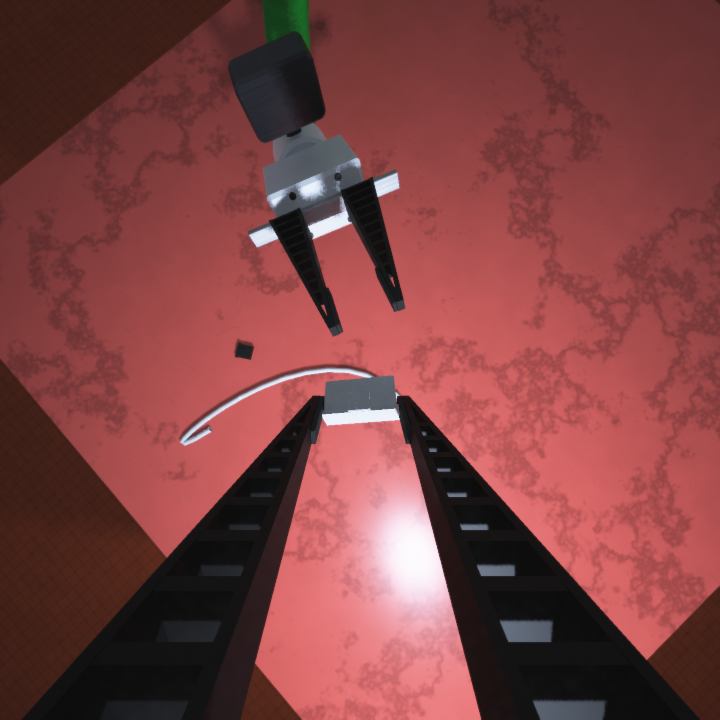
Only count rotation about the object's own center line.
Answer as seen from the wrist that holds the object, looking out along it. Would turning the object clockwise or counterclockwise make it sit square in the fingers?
clockwise
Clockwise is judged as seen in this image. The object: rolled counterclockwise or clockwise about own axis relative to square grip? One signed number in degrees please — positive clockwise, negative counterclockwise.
-9
